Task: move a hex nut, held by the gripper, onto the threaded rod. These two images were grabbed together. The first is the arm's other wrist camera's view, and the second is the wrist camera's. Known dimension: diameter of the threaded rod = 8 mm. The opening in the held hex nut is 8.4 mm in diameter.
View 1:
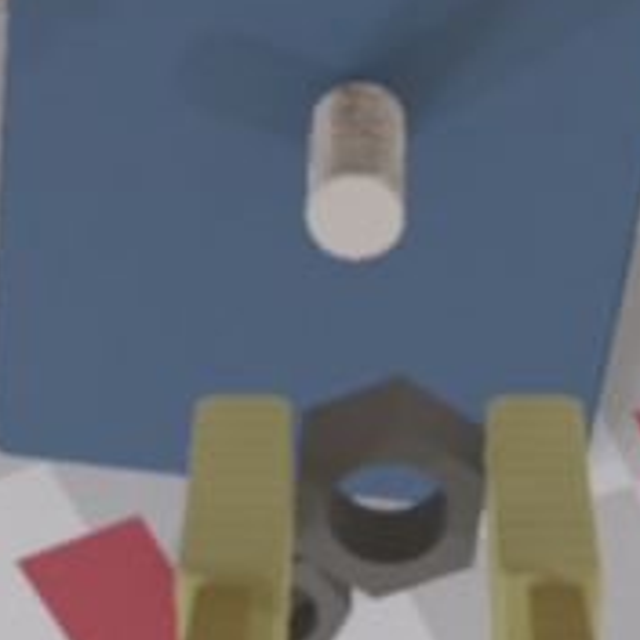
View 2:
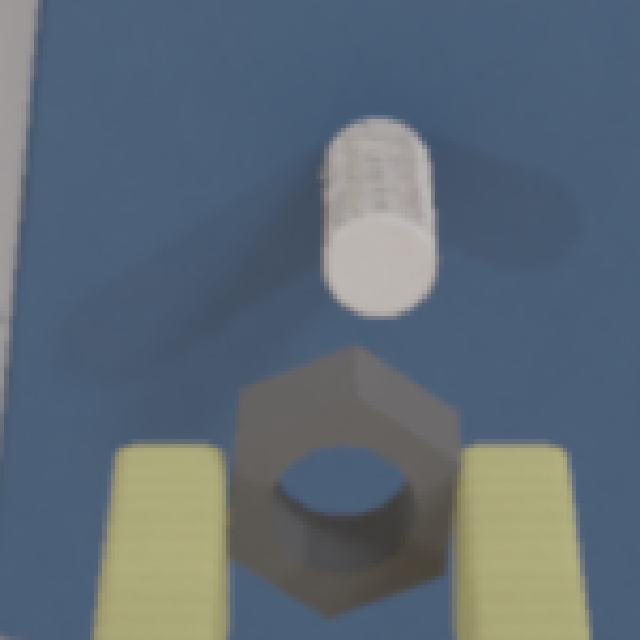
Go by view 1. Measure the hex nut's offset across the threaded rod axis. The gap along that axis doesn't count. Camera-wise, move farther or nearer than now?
Nearer
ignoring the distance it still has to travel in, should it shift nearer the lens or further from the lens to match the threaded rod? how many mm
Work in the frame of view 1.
nearer the lens, 3 mm
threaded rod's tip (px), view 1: [355, 217]
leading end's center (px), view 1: [388, 460]
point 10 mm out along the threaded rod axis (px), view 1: [353, 278]
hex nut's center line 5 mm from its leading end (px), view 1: [388, 500]
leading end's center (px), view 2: [341, 453]
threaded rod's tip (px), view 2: [380, 267]
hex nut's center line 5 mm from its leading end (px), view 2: [342, 495]
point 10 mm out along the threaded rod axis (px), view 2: [382, 332]
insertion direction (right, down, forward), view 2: [0.00, -0.53, 0.85]
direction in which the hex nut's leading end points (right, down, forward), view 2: [0.00, -0.53, 0.85]
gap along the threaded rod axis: 31 mm
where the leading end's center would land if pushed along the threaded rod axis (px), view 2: [339, 231]
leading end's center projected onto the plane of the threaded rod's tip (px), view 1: [390, 246]
